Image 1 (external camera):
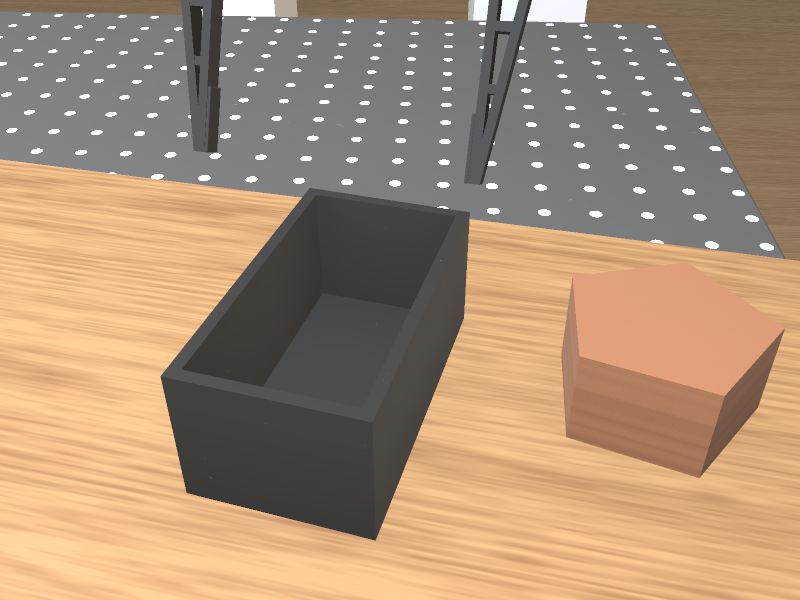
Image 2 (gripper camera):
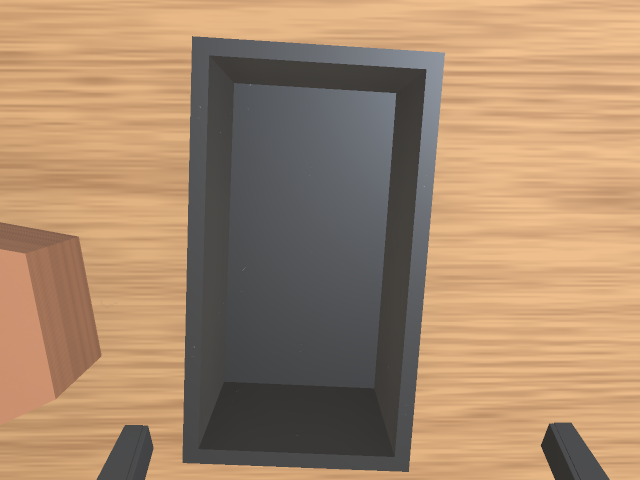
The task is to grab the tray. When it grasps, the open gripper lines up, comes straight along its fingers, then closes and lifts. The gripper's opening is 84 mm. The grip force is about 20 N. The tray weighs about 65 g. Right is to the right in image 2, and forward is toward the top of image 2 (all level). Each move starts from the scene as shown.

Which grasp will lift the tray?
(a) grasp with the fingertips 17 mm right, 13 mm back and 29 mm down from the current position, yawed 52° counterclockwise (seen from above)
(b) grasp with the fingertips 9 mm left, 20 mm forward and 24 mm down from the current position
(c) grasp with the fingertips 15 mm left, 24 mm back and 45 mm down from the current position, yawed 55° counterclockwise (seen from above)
(b)

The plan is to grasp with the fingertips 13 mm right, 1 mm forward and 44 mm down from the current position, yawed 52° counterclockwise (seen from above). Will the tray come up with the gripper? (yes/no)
no

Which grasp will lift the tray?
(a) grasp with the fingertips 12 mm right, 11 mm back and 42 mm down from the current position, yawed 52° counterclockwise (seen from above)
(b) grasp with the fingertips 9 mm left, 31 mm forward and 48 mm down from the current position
(b)

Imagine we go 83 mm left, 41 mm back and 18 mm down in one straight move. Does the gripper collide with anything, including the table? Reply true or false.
false

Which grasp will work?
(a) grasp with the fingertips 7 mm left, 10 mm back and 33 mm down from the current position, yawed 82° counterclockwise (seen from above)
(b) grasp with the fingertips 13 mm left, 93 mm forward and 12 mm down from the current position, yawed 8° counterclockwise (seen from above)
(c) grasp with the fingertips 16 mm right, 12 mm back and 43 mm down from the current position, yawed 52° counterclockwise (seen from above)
(a)

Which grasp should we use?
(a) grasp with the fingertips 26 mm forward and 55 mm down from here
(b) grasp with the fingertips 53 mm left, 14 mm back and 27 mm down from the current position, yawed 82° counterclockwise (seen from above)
(a)
